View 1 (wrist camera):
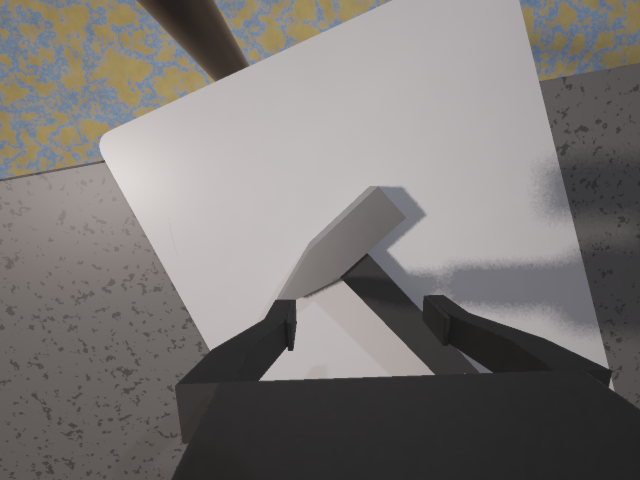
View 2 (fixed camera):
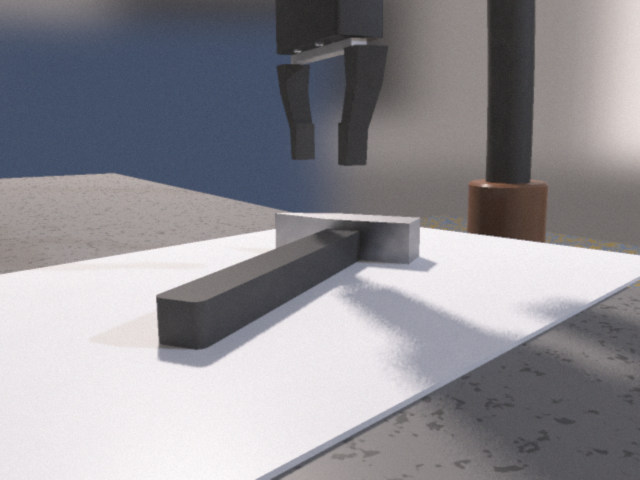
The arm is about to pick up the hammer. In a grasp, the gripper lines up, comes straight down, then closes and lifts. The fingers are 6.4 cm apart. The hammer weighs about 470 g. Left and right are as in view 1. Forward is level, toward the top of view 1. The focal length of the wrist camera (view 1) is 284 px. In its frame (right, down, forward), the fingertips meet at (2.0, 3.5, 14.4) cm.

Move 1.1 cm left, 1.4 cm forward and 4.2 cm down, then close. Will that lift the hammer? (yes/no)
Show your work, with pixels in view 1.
Open fingertips: (283, 263) and (383, 260)
Their height above the table: 2.2 cm
Way in: clear.
The fingers overlap it by 0.4 cm from their tips.
Width at the pads: 4.4 cm
Once gripped, the pads press on it about 10° from head-on.
Weight: about 470 g
Center of mass: (350, 254), 1.6 cm horizontally from the middle of where it's gripped
The pads can hold that.
Answer: yes

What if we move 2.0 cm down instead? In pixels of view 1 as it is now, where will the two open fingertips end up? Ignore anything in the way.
(298, 296) and (409, 292)

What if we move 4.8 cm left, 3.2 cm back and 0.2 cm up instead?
(203, 371) and (327, 367)

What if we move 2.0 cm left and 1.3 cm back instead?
(256, 334) and (381, 330)

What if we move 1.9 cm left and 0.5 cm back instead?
(259, 320) and (385, 316)

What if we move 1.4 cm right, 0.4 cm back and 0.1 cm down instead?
(323, 317) and (448, 313)

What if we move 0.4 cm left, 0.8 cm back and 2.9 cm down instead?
(292, 302) and (396, 299)

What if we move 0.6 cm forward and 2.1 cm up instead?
(293, 320) and (441, 316)
